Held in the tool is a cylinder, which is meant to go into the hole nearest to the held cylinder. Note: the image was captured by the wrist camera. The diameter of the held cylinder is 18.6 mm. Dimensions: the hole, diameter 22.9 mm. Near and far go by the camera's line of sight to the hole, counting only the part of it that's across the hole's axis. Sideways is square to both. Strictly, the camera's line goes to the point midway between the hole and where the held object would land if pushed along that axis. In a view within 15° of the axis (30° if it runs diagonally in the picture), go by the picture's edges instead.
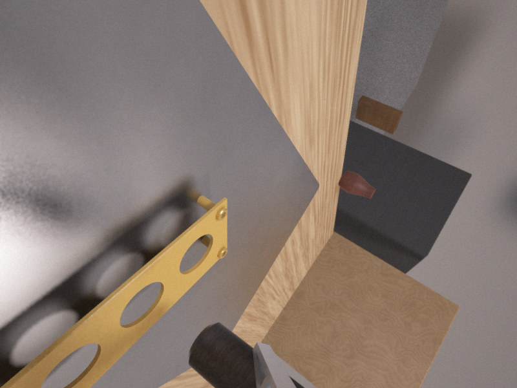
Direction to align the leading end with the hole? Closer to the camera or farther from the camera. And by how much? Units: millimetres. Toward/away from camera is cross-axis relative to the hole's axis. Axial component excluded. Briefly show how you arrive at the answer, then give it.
Leading end at (202, 340), hole at (143, 304)
Gap along the axis ≈ 31.4 mm
Pushed straight in, it lands at (148, 292)
Its miss has a component of 4.2 px closer to the camera
Scale that way ≈ 1.03 px/mm
Offset = 4.2 / 1.03 = 4.1 mm
Final answer: farther, 4.1 mm

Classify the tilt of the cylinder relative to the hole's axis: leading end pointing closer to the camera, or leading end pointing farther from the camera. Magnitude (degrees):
farther, 3°

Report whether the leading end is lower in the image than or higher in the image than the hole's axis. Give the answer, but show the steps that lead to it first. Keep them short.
Leading end at (202, 340), hole at (143, 304)
Gap along the axis ≈ 31.4 mm
Pushed straight in, it lands at (148, 292)
Its miss has a component of 12.2 px up in the image
Scale that way ≈ 2.58 px/mm
Offset = 12.2 / 2.58 = 4.7 mm
Final answer: higher

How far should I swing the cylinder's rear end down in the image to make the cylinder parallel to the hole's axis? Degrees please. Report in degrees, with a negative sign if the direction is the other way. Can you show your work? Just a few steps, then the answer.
Leading end at (202, 340)
20 mm back along its center line: (242, 374)
If it were straight, that would be at (241, 376)
The difference has a component of 1.8 px up in the image
At about 3.01 px/mm, that's 1.8 / 3.01 = 0.6 mm
Its rear end leans asin(0.6 / 20) = 2° that way, so its leading end points down in the image
Final answer: 2
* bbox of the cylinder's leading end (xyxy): [188, 324, 214, 357]
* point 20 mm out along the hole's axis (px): (175, 334)
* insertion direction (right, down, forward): [-0.79, -0.48, 0.37]
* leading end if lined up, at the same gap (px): (195, 352)
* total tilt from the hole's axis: 4°
